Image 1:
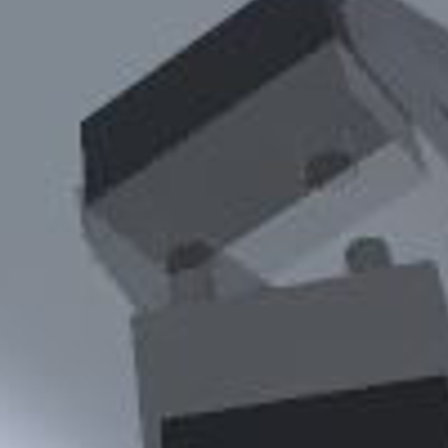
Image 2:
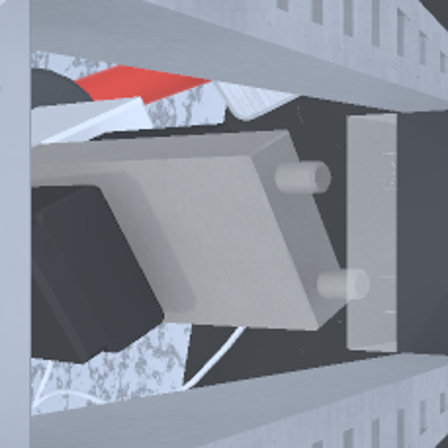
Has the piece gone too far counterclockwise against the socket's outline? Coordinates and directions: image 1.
No
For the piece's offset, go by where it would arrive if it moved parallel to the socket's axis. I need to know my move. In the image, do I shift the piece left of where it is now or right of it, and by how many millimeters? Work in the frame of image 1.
Left of it, 1.1 mm
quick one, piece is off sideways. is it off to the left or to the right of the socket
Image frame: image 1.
to the right
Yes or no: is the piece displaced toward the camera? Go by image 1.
No
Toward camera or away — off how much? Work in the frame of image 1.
1.8 mm away from the camera.
